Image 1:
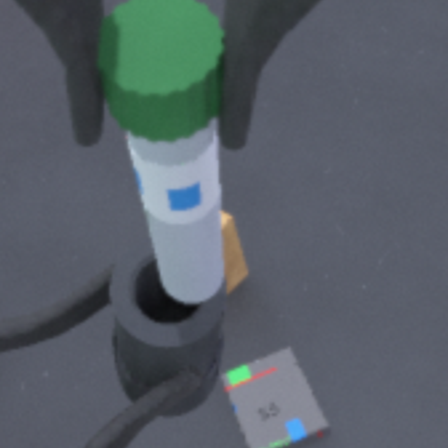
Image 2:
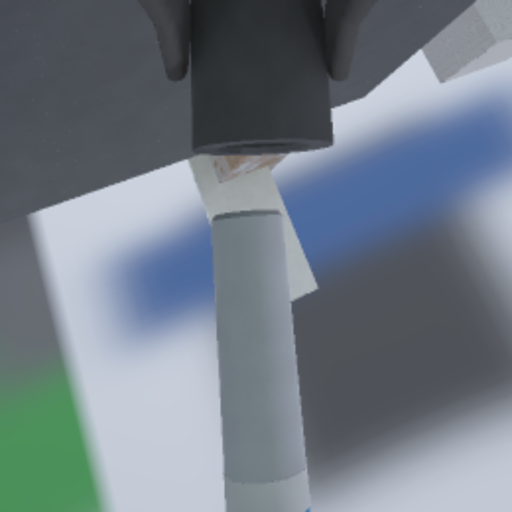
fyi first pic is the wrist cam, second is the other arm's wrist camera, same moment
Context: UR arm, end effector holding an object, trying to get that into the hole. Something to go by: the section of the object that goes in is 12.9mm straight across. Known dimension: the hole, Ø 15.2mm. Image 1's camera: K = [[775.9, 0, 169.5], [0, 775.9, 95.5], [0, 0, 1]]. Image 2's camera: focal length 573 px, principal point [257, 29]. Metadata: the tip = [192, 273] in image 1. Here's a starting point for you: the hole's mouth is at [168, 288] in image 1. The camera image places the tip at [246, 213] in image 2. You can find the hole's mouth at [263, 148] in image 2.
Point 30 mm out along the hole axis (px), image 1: [168, 229]
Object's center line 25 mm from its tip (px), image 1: [184, 221]
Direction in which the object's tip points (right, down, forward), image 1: [0.08, 0.56, 0.82]
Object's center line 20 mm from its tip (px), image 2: [255, 338]
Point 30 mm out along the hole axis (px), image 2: [271, 334]
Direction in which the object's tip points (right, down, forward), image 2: [-0.08, -0.92, 0.37]
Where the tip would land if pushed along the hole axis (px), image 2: [244, 151]
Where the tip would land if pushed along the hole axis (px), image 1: [191, 292]

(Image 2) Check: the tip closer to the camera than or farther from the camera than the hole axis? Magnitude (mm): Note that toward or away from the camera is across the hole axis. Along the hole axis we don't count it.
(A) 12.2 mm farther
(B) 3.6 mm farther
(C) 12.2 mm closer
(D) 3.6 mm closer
B

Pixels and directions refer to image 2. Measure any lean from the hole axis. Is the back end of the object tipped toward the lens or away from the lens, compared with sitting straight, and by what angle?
Toward the lens, 4.1°

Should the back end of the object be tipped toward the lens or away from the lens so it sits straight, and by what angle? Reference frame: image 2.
Away from the lens, 4.1°

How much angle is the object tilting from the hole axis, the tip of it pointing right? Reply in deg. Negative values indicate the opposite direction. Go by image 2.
-2.2
